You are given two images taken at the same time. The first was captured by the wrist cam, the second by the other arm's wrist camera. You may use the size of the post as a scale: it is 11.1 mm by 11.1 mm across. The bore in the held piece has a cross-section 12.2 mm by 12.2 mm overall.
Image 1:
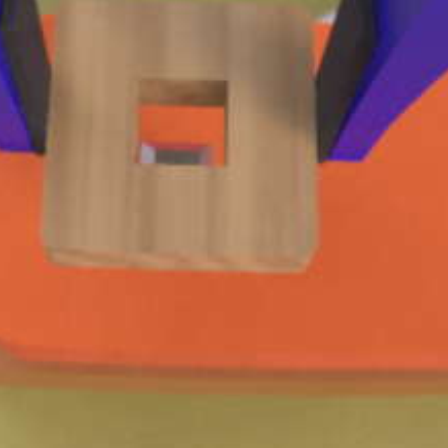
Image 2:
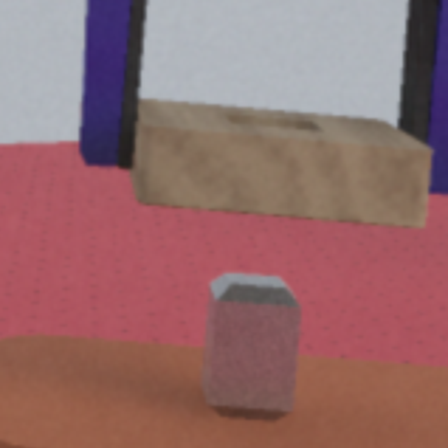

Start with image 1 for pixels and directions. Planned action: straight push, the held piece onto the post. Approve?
Yes. It's lined up and straight, so slide it straight on.
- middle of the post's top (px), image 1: (176, 172)
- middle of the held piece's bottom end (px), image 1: (180, 146)
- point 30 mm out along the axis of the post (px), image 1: (181, 94)
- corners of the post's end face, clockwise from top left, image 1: (154, 149), (200, 151), (199, 195), (152, 194)
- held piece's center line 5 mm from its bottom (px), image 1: (181, 134)
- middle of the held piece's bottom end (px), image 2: (265, 195)
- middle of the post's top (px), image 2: (256, 280)
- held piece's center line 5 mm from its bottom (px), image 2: (269, 157)
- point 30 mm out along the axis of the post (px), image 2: (275, 53)
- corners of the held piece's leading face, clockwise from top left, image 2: (126, 164), (376, 186), (427, 230), (136, 204)
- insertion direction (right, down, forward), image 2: [-0.09, 1.00, 0.00]
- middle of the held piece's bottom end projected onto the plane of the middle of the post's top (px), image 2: (258, 280)
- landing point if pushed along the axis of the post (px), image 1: (178, 172)

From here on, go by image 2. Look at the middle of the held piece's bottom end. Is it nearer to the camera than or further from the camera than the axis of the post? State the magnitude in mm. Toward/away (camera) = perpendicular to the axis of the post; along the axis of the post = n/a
further, 0.1 mm
